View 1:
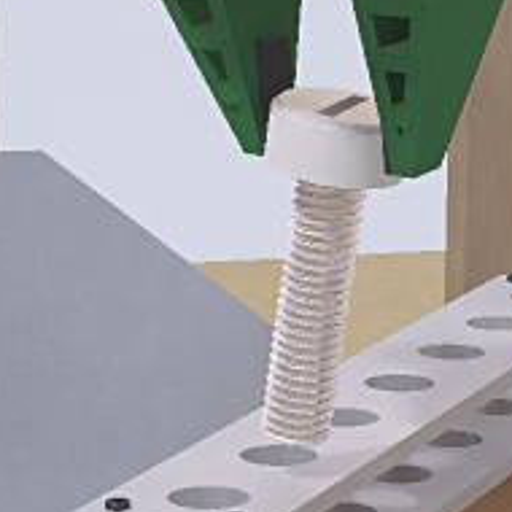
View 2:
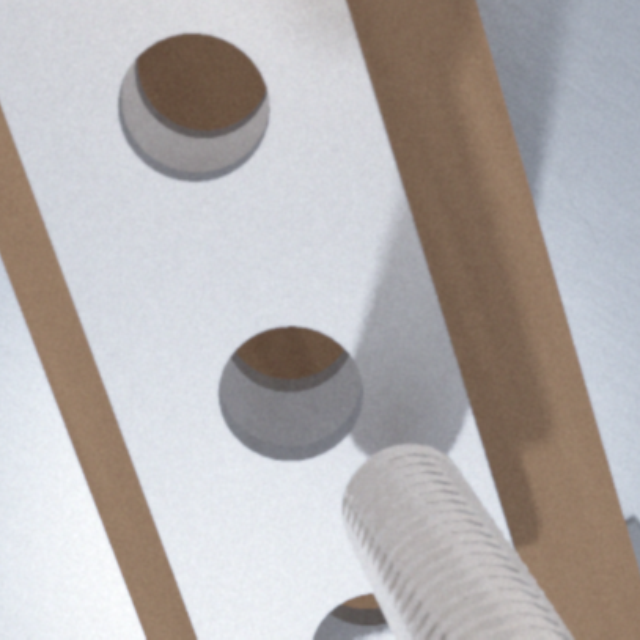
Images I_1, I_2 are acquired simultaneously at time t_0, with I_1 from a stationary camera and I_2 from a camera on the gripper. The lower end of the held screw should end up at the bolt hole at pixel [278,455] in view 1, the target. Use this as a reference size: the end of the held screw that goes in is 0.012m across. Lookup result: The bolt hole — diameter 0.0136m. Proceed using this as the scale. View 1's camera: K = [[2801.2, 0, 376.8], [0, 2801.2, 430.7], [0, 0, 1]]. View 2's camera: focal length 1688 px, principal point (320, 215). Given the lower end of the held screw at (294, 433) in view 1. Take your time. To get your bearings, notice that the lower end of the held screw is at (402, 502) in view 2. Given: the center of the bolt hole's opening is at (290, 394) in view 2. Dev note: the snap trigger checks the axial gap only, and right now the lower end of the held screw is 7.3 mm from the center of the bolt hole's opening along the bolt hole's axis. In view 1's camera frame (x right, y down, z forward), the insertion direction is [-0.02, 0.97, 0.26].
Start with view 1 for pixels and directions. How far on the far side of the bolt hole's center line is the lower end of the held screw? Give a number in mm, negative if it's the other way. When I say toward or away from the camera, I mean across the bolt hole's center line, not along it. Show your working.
View 1: leading end at (294, 433), bolt hole at (278, 455)
View 2: leading end at (402, 502), bolt hole at (290, 394)
Let g be the gap along the axis, d the offset away from view 1's camera, and s the offset to the right in view 1
s ≈ 2.7 mm
In view 1 it looks 3.7 mm out along the axis: 0.96 g + 0.27 d = 3.7
In view 2 it looks 9.8 mm out along the axis: 0.36 g - 0.71 d - 0.6 s = 9.8
Solving: g = 7.3 mm, d = -12.4 mm
Answer: -12.4
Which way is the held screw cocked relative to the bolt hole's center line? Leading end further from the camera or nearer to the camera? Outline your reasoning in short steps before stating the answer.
If it were straight, the held screw would be seen about 75° from end-on
It's seen about 68° from end-on
Its back end leans 75 - 68 = 7° nearer to the camera, so its leading end points further from the camera
Answer: further
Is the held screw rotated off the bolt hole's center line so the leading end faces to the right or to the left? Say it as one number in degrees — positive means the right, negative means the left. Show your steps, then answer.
Leading end at (294, 433)
50 mm back along its center line: (337, 147)
If it were straight, that would be at (297, 136)
The difference has a component of 39.7 px to the right
At about 6.19 px/mm, that's 39.7 / 6.19 = 6.4 mm
Its back end leans asin(6.4 / 50) = 7° that way, so its leading end points to the left
Answer: -7
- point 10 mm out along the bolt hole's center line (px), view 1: (279, 398)
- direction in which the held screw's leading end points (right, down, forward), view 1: [-0.15, 0.92, 0.36]
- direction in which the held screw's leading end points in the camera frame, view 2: [-0.20, -0.26, 0.94]
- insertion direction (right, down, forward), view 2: [-0.02, -0.26, 0.96]
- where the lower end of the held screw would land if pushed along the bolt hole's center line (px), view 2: (397, 469)
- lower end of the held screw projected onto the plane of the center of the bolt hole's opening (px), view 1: (294, 474)
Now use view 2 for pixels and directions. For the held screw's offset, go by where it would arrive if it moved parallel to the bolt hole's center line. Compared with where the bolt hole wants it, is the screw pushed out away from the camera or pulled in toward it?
Pushed out
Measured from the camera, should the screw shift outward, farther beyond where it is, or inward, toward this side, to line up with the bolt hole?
Inward
